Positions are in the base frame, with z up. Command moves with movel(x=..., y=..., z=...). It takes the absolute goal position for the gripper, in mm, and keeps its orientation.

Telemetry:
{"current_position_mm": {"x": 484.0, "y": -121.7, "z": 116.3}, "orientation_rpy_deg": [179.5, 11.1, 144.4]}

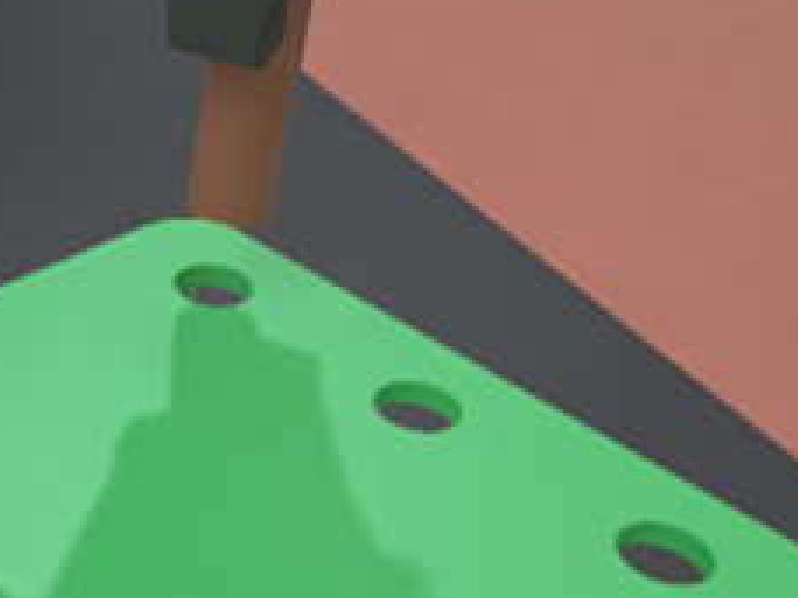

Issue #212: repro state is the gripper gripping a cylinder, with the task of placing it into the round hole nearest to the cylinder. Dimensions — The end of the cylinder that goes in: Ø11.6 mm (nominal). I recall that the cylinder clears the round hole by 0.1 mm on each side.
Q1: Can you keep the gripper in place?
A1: movel(x=484.0, y=-121.7, z=116.3)
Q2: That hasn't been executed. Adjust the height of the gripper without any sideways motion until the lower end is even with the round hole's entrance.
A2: movel(x=484.0, y=-121.7, z=104.3)
